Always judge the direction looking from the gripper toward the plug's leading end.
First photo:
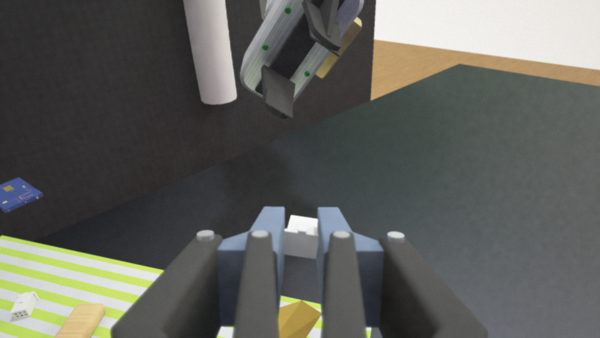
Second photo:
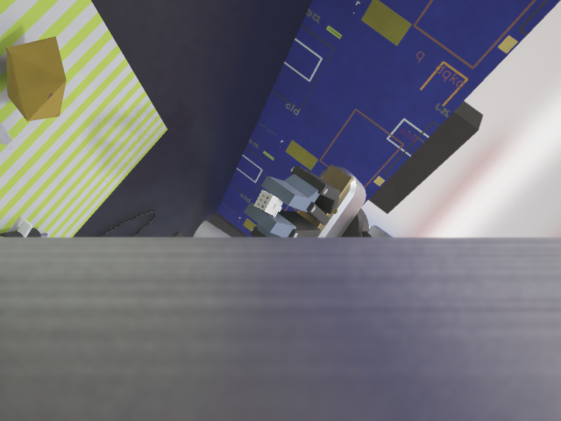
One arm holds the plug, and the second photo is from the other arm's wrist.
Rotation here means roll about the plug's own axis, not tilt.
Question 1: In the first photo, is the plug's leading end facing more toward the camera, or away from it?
away

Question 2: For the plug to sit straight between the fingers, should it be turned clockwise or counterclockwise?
counterclockwise

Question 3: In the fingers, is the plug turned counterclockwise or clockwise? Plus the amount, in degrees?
clockwise, 7°
